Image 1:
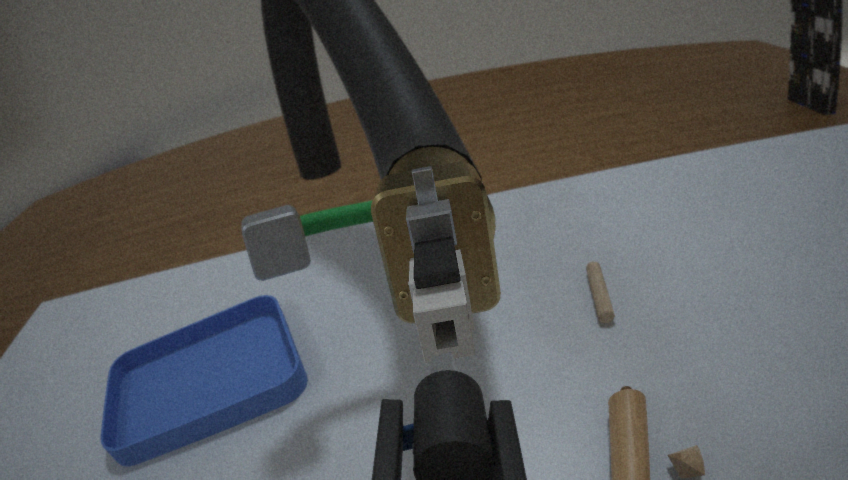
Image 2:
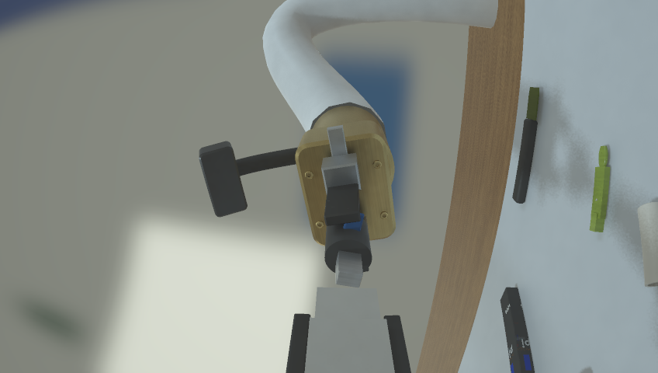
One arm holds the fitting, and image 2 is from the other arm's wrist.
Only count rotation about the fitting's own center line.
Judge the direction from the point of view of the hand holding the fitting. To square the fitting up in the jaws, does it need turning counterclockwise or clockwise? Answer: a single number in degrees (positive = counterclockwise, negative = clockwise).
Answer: -21.0
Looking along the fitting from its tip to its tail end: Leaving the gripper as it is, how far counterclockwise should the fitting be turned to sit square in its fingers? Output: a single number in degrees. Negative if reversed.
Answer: 21.0
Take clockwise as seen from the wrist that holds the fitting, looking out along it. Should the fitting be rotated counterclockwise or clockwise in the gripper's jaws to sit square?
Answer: clockwise
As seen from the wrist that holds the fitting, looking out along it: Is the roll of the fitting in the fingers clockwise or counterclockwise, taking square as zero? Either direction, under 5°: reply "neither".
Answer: counterclockwise
